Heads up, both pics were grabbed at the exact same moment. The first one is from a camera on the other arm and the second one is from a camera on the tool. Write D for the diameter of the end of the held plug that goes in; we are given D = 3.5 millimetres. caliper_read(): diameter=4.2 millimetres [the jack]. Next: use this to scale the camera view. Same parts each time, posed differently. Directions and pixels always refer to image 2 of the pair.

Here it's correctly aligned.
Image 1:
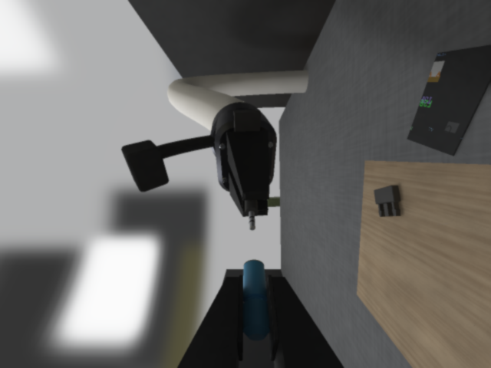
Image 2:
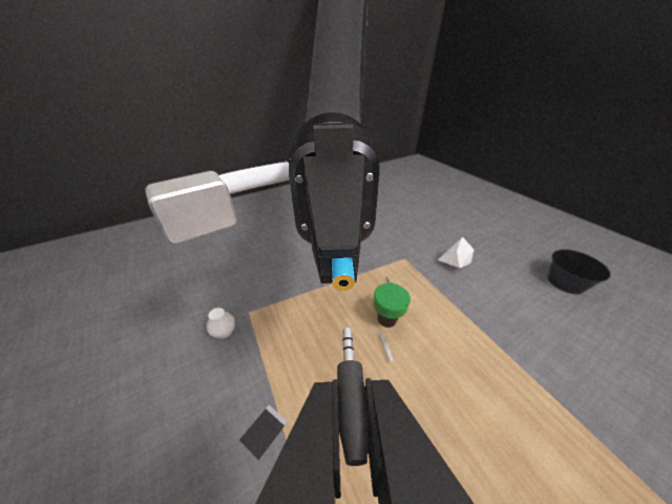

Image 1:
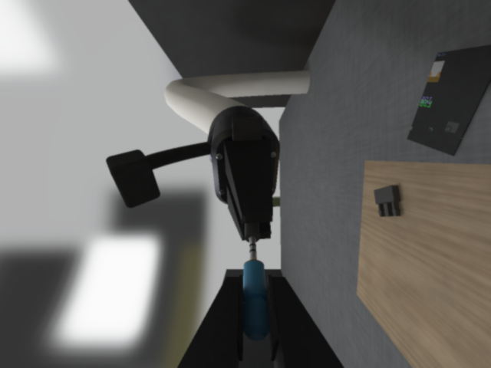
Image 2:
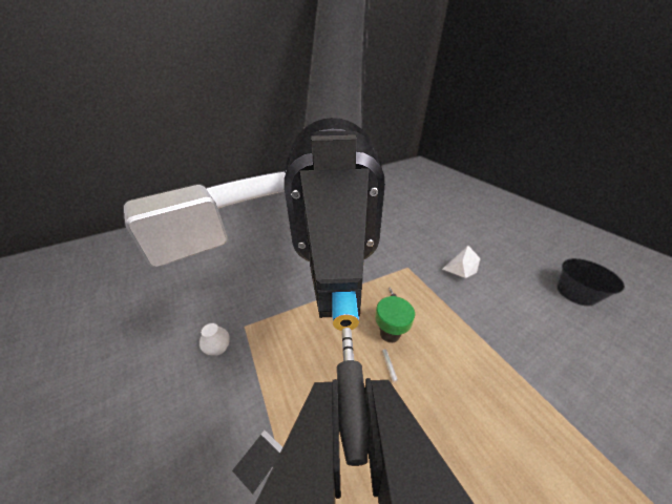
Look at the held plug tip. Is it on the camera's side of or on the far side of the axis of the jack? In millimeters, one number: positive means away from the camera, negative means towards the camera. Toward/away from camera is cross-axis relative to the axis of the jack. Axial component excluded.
0
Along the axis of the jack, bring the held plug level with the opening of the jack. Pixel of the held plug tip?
(345, 322)

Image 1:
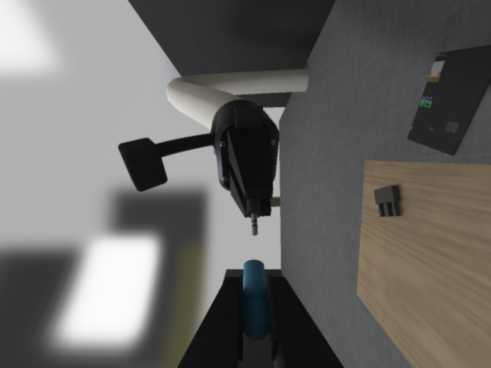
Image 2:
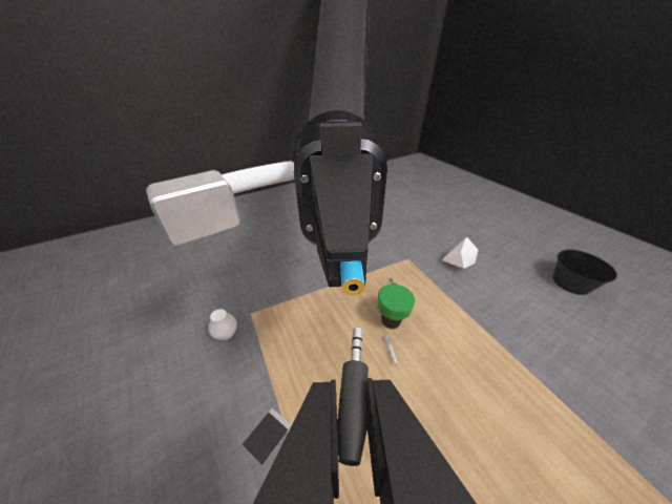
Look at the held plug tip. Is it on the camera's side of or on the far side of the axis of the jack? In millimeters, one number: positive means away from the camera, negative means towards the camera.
1
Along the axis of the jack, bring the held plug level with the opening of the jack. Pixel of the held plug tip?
(353, 289)

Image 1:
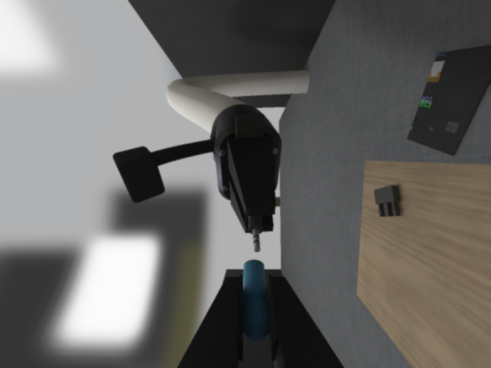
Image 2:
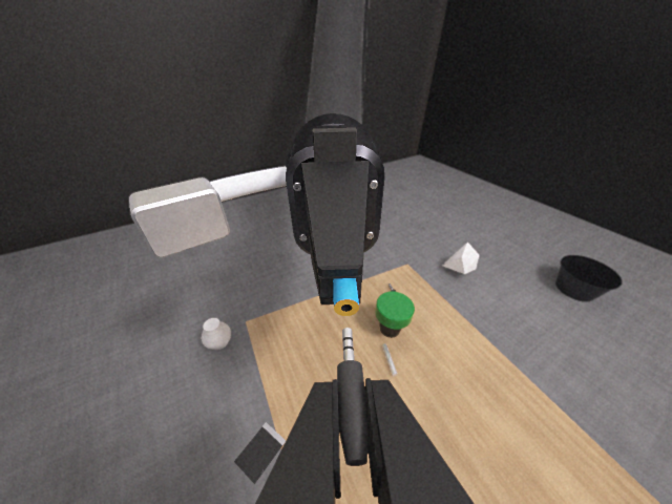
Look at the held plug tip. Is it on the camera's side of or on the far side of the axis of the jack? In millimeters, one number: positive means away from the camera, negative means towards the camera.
2
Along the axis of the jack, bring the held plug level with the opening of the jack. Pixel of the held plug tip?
(345, 311)

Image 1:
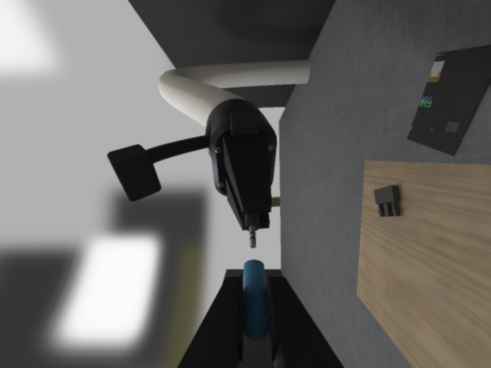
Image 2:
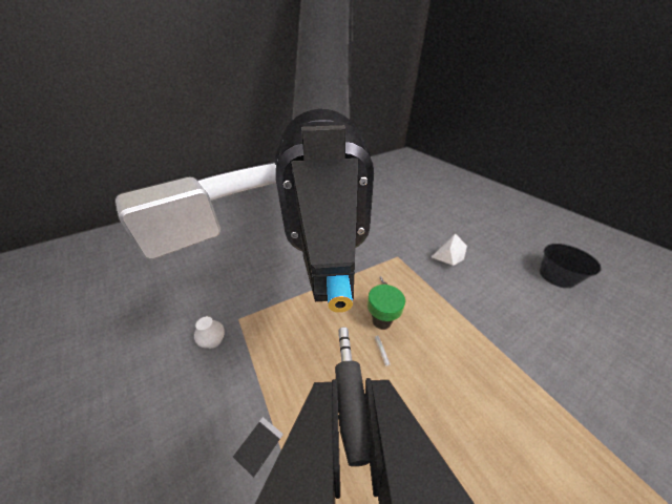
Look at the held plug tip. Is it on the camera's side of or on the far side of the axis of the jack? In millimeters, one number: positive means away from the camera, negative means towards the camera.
0
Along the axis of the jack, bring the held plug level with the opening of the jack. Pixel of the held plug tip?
(340, 304)
